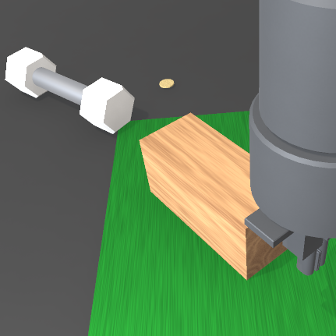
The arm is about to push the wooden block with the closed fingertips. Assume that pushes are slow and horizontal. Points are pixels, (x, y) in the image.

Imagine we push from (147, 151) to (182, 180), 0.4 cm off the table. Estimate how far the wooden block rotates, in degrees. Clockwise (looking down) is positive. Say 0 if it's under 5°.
0
